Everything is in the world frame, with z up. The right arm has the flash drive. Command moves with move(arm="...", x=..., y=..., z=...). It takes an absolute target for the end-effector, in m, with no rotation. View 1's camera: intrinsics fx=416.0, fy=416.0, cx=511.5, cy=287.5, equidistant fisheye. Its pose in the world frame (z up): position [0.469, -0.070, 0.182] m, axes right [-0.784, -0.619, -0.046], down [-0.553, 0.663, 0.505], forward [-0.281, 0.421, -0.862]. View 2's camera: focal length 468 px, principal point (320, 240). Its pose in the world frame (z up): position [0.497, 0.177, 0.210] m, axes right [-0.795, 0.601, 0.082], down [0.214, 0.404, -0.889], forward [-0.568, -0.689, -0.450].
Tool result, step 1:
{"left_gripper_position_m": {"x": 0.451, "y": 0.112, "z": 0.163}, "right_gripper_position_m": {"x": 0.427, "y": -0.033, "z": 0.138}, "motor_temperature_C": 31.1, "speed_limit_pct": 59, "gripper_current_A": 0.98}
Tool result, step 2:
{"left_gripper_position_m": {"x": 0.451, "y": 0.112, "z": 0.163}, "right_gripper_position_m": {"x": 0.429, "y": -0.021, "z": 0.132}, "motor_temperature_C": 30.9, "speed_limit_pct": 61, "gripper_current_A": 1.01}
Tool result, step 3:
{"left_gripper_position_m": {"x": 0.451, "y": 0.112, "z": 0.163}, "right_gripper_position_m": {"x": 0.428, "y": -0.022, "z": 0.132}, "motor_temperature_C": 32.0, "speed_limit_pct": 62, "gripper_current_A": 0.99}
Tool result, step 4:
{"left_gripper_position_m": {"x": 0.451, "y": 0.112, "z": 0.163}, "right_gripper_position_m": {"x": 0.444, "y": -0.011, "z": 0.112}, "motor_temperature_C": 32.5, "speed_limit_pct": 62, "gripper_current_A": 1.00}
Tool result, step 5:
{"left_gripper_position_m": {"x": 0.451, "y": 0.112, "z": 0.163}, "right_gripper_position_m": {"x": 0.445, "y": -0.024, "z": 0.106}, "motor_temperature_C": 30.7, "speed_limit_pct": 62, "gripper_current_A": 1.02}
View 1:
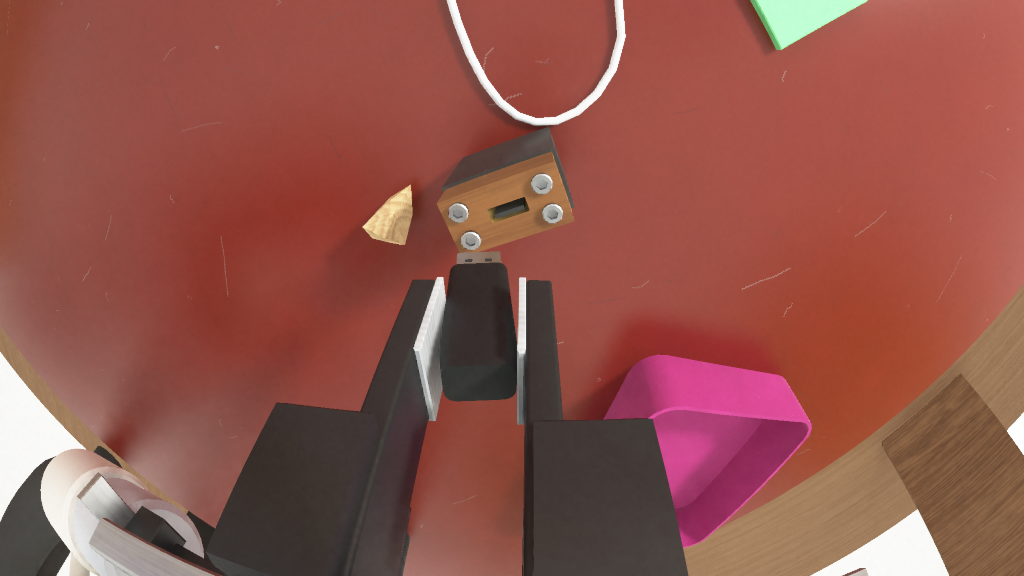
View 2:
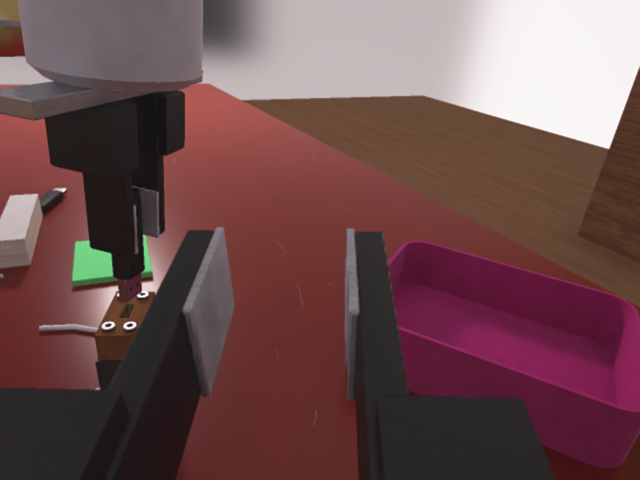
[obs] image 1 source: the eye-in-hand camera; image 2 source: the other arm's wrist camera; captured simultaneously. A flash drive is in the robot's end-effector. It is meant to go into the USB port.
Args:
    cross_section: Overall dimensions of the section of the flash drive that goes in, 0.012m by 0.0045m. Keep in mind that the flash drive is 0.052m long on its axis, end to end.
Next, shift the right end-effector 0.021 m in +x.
move(arm="right", x=0.466, y=-0.024, z=0.106)

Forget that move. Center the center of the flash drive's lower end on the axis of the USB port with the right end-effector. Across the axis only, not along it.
move(arm="right", x=0.445, y=-0.036, z=0.106)

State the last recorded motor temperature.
30.7 C
